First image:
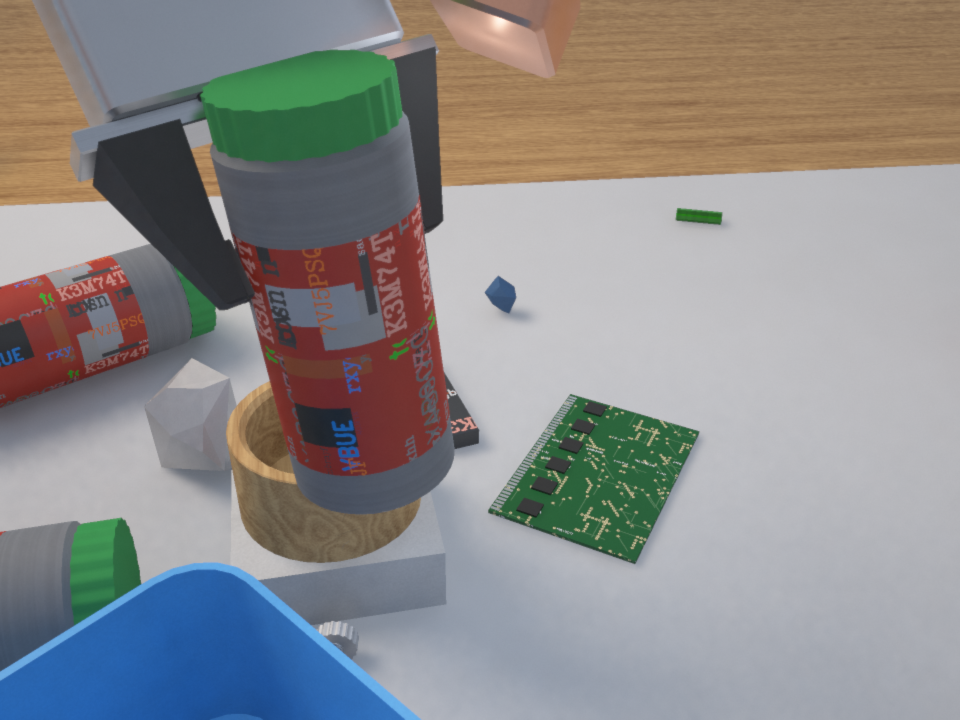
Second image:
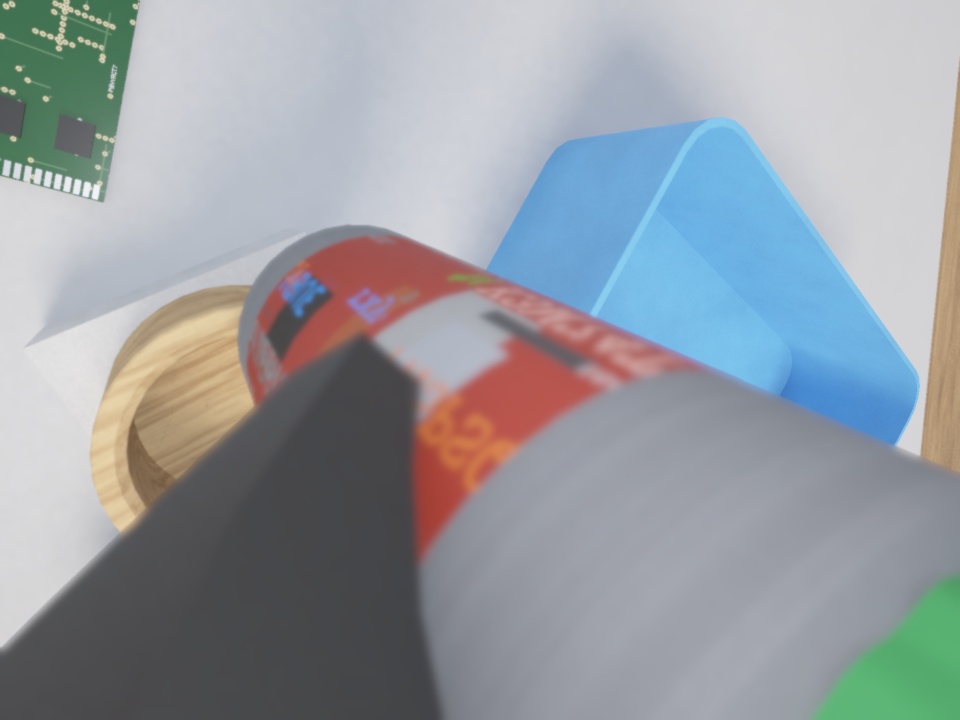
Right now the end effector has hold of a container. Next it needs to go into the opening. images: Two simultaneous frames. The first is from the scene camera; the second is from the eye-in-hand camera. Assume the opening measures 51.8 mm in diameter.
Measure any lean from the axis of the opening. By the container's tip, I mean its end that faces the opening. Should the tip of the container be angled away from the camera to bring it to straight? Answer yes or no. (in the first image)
yes
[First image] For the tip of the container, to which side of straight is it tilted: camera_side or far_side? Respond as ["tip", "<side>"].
["tip", "camera_side"]
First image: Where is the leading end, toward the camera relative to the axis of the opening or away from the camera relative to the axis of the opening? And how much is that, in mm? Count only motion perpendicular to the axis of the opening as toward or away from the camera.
28.4 mm toward
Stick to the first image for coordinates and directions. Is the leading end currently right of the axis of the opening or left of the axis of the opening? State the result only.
Right
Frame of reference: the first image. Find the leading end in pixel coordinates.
[375, 464]
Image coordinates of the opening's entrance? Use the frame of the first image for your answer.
[323, 420]
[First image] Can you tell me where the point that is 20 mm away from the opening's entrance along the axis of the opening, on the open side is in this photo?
[318, 371]
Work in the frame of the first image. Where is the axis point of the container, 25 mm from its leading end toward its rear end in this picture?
[363, 399]
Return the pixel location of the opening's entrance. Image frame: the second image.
[262, 446]
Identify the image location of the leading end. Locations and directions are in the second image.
[355, 334]
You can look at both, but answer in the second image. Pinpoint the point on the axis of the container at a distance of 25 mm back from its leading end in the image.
[393, 374]
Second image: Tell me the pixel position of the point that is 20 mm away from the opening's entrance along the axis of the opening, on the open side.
[278, 485]
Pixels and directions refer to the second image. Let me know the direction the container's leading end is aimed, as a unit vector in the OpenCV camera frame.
[-0.48, -0.34, 0.81]
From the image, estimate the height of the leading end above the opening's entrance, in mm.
2.5
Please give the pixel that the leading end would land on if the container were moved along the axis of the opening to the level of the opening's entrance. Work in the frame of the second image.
[351, 332]
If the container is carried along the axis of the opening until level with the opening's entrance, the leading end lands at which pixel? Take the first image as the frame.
[376, 470]
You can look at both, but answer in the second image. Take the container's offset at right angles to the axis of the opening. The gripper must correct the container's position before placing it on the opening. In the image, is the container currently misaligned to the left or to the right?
To the right
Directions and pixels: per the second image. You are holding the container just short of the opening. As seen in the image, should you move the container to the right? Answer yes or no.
No
